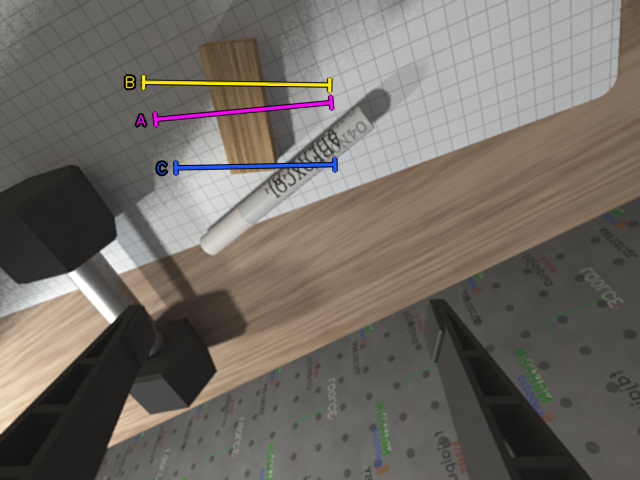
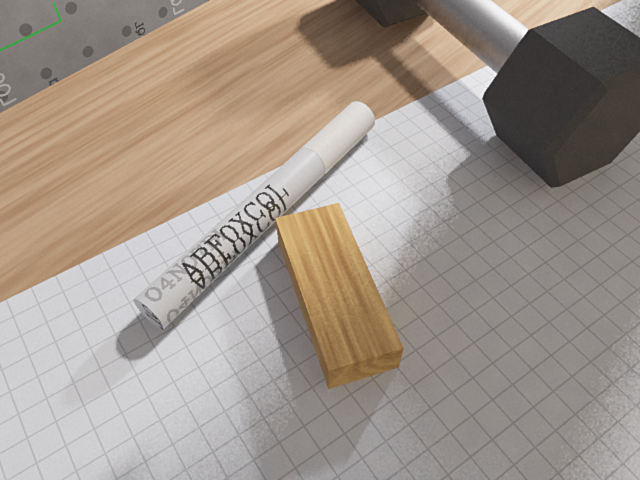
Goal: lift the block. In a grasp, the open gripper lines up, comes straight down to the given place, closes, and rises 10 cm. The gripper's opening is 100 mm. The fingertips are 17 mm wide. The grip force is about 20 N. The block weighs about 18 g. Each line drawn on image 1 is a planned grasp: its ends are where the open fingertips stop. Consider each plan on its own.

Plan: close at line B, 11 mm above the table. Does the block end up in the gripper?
Yes.

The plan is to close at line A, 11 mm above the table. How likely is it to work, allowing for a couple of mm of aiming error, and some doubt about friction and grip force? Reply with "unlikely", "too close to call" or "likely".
likely

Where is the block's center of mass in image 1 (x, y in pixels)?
[242, 110]
